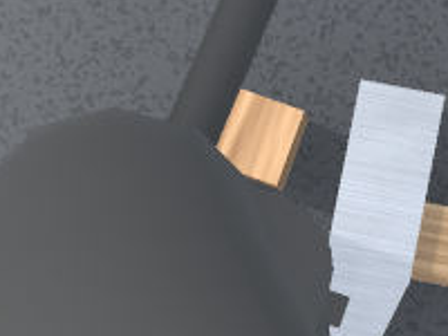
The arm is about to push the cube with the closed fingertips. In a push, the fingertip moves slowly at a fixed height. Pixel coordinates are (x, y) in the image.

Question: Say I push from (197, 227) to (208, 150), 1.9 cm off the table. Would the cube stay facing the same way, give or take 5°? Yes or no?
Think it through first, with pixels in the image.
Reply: In the image, it goes mostly up.
The center of mass is at (256, 138).
The push's line passes left of the center of mass.
Pushing up, left of the center of mass, turns it clockwise.
Answer: No
